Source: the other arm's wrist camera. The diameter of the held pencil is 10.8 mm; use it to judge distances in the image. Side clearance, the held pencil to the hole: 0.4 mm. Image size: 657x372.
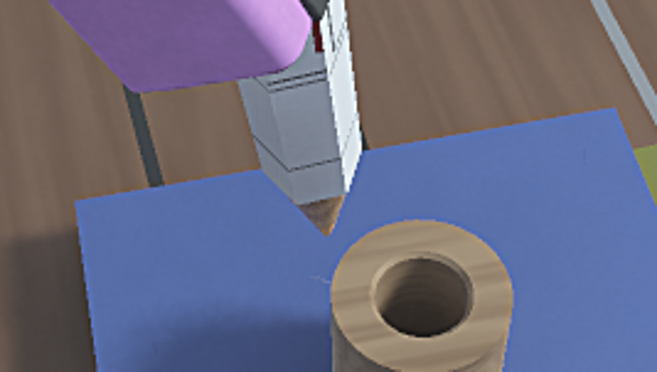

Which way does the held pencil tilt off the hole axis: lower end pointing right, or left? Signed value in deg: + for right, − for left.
3
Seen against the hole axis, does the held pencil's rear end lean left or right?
Left
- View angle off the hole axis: 32 deg
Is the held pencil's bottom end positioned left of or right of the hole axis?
Left
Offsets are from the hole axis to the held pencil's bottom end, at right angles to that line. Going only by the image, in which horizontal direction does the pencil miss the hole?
Leftward
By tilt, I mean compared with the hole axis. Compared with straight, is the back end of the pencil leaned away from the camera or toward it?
Toward the camera
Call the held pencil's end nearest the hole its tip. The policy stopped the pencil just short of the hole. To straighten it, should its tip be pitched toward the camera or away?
Its tip should be pitched toward the camera.
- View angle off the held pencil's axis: 22 deg
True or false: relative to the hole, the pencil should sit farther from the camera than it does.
False
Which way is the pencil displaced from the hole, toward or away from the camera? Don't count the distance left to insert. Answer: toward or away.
away
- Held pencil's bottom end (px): (326, 231)
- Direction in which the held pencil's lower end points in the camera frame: [0.09, 0.37, 0.93]
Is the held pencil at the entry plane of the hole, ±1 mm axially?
No
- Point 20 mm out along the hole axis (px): (428, 197)
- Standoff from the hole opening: 8 mm
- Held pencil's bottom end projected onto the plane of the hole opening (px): (327, 269)
